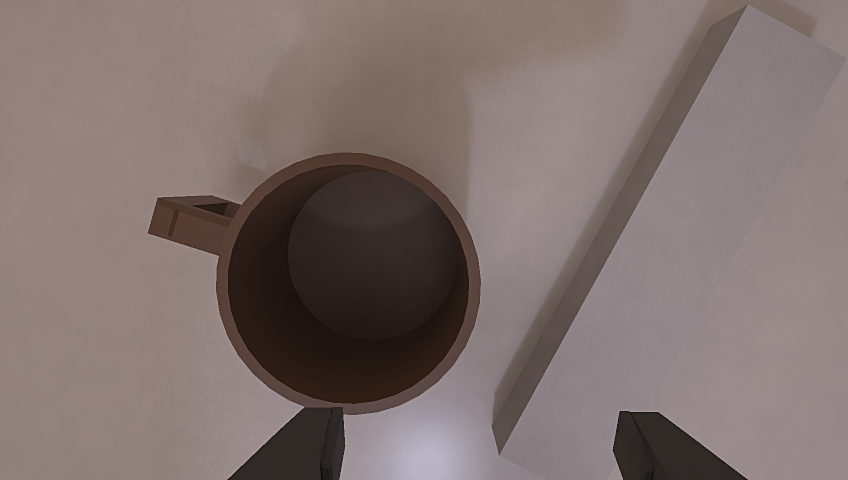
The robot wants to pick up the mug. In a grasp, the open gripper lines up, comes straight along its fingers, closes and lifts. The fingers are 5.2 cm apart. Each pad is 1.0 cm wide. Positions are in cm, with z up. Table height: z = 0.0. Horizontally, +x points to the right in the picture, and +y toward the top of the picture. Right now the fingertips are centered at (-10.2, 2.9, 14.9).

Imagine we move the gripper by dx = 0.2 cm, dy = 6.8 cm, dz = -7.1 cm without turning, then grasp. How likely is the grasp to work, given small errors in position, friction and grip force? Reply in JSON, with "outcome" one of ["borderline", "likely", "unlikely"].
{"outcome": "unlikely"}

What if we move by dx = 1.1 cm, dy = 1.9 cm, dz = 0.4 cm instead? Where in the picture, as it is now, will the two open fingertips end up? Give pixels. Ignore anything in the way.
(399, 334) and (685, 337)

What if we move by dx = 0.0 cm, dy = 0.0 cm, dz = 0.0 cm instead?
(346, 424) and (617, 428)

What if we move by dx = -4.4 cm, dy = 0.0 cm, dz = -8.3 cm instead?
(244, 327) and (403, 329)

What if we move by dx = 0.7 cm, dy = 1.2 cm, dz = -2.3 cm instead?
(386, 336) and (615, 339)
